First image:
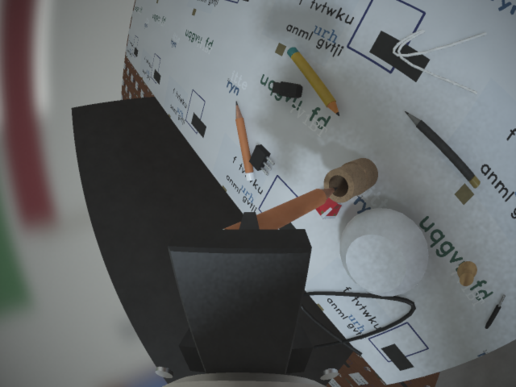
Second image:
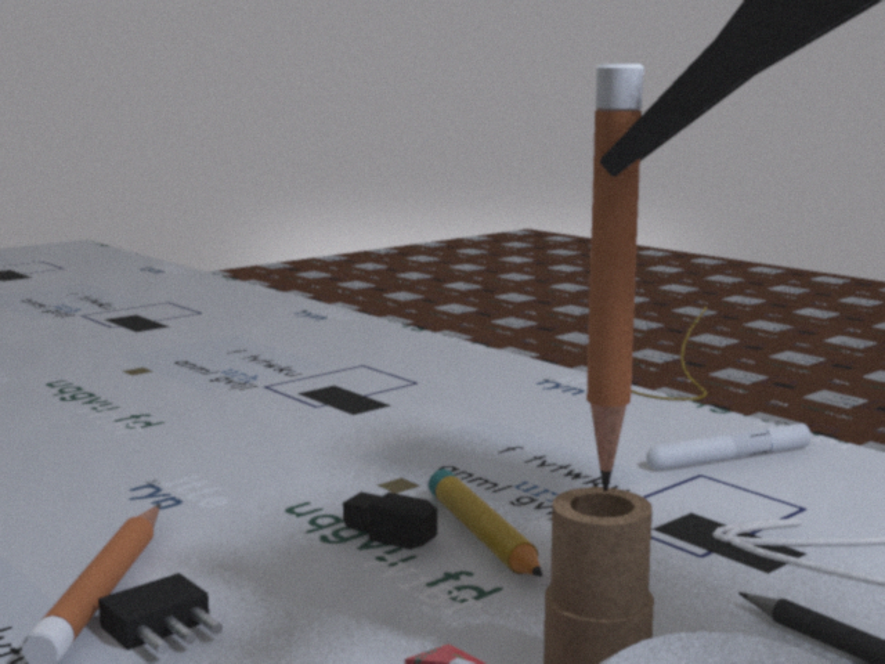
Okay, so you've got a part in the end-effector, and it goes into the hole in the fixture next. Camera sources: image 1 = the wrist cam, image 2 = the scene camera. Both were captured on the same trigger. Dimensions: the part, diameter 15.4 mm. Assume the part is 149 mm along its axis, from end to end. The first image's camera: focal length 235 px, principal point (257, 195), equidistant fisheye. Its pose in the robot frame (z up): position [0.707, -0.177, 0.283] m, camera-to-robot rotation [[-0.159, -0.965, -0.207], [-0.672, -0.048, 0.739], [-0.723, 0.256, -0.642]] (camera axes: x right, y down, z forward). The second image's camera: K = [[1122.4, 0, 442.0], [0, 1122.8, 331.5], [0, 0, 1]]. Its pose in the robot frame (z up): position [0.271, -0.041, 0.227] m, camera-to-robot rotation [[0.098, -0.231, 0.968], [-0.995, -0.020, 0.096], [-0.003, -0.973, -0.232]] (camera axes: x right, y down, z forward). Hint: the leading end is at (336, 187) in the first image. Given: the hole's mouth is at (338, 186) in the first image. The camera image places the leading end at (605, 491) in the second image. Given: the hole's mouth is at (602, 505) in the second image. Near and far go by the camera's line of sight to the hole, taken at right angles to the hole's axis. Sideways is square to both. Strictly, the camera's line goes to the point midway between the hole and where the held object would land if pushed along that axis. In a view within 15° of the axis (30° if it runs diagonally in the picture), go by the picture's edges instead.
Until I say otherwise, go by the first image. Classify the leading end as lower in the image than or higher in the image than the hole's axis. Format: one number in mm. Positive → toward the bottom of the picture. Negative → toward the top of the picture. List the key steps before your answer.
Leading end at (336, 187), hole at (338, 186)
Gap along the axis ≈ 5.6 mm
Pushed straight in, it lands at (339, 186)
Its miss has a component of 0.9 px toward the bottom of the picture
Scale that way ≈ 0.97 px/mm
Offset = 0.9 / 0.97 = 0.9 mm
Answer: 0.9
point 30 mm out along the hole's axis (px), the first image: (323, 193)
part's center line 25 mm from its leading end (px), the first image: (324, 194)
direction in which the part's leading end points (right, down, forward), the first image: [0.72, -0.26, 0.64]
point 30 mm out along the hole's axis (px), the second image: (604, 425)
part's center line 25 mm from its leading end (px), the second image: (607, 424)
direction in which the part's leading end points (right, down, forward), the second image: [0.00, 0.97, 0.23]
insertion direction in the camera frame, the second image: [0.00, 0.97, 0.23]
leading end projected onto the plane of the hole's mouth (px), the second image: (605, 505)
